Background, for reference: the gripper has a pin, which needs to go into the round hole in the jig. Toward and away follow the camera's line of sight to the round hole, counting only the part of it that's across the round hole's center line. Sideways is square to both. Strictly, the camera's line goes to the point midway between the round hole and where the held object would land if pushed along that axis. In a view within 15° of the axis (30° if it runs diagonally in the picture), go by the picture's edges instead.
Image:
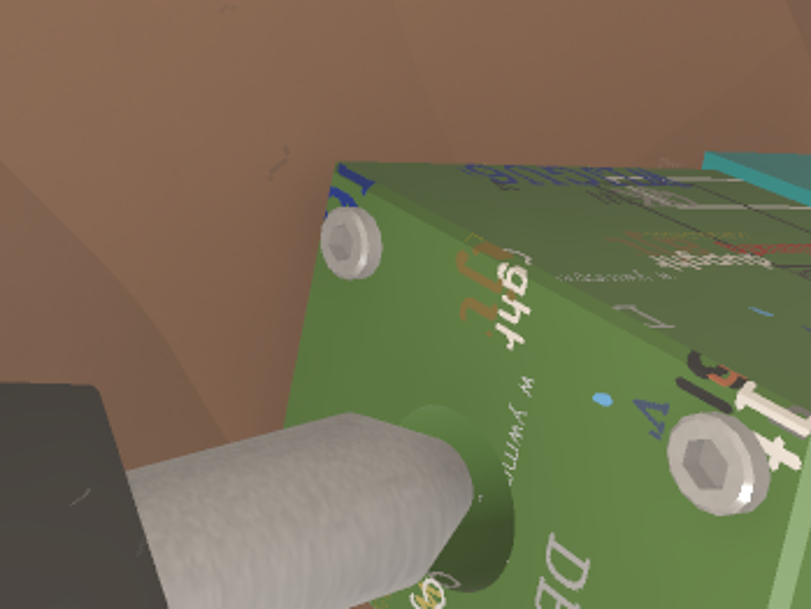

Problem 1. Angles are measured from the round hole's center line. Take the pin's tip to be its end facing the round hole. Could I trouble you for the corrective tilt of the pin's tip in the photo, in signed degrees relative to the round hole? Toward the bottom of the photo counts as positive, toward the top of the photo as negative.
+8°
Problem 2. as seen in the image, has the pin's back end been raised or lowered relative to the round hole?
it's been lowered.
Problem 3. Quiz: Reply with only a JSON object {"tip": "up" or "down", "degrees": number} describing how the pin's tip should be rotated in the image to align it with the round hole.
{"tip": "down", "degrees": 8}
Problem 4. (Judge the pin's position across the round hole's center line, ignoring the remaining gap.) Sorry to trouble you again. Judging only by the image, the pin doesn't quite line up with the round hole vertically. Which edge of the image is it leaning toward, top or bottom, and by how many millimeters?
Top, 1.4 mm
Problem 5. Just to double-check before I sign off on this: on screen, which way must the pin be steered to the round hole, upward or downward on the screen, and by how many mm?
Downward, 1.4 mm
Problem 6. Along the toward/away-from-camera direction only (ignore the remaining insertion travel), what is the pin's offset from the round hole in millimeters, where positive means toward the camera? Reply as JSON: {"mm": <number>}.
{"mm": 2.2}
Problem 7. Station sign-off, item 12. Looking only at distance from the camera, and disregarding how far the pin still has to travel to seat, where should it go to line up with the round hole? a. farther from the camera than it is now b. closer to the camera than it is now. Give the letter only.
a
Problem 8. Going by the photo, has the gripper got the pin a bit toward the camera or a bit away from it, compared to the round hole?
A bit toward the camera, 2.2 mm.
